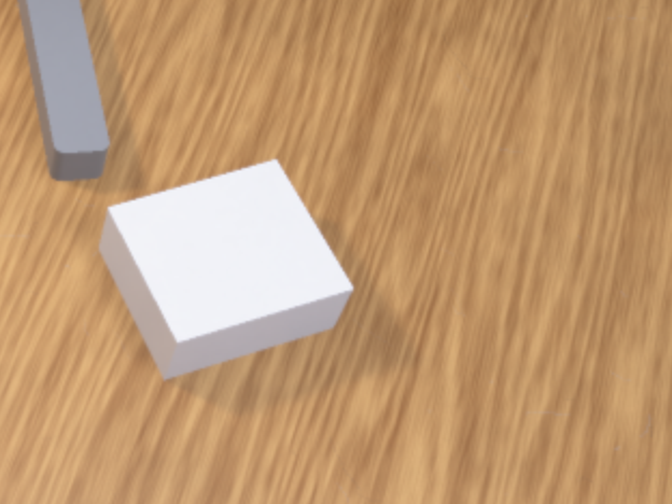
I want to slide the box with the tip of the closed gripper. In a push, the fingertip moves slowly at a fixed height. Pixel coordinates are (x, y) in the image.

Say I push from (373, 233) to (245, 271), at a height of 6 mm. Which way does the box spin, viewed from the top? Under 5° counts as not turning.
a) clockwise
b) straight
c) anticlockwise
b
